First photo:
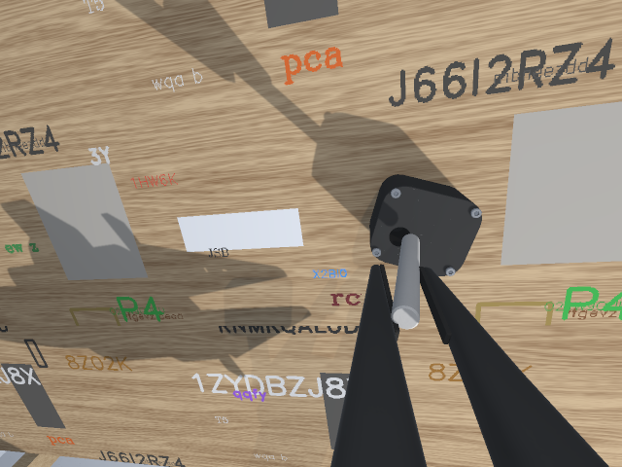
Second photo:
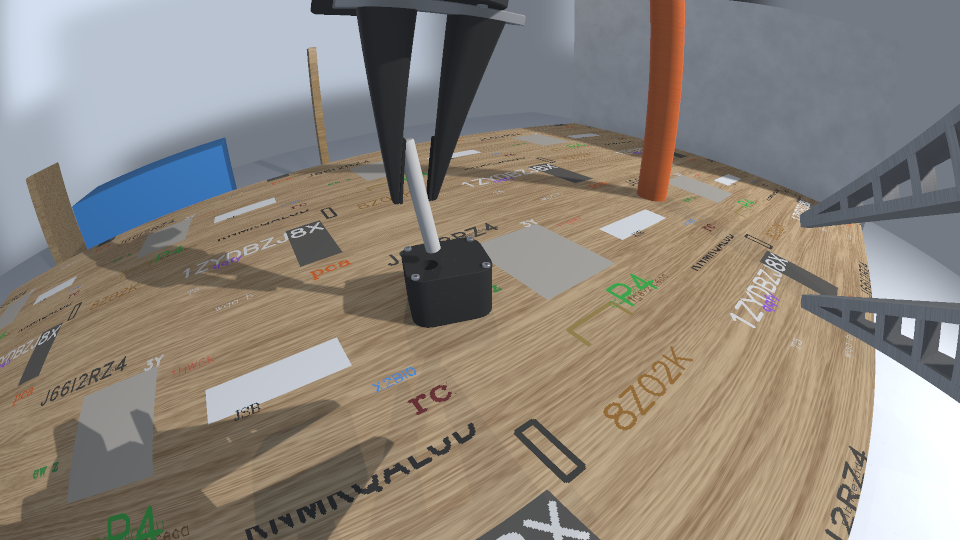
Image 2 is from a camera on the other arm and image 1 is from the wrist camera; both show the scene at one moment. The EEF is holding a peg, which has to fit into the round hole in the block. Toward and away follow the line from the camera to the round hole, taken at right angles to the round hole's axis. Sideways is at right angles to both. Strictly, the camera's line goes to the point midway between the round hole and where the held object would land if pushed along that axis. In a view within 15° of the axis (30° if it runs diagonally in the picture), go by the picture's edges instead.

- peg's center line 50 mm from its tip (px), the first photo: (407, 286)
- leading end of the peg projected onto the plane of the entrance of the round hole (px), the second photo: (434, 261)
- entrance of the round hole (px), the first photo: (399, 236)
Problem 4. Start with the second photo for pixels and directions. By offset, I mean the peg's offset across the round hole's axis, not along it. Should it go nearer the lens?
Yes
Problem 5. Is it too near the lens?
No
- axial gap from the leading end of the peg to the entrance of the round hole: 9 mm
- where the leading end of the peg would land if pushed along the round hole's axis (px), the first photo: (408, 235)
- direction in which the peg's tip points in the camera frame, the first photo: [0.31, -0.33, 0.89]
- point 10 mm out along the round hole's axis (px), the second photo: (426, 251)
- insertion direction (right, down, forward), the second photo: [0.02, 0.85, 0.53]
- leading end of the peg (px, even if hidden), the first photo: (410, 241)
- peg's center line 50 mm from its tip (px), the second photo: (414, 177)
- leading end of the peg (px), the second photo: (433, 249)
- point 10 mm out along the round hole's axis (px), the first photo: (401, 243)
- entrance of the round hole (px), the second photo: (428, 264)
